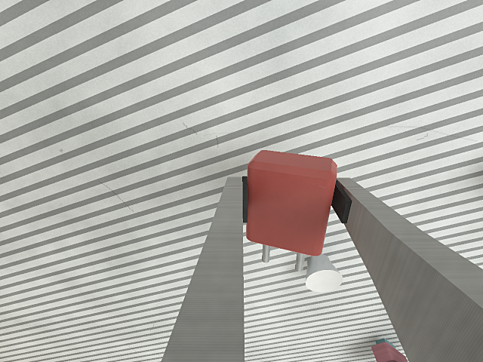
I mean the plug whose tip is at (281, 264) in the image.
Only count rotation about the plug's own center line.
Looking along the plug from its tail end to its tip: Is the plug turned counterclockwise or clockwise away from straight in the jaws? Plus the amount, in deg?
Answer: 19 degrees clockwise
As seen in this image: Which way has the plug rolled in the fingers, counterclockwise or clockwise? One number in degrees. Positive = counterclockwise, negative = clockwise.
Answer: -19
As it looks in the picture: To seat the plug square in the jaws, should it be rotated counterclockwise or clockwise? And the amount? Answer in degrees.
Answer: 19 degrees counterclockwise
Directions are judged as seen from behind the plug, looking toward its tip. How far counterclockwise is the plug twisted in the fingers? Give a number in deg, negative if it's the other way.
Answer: -19
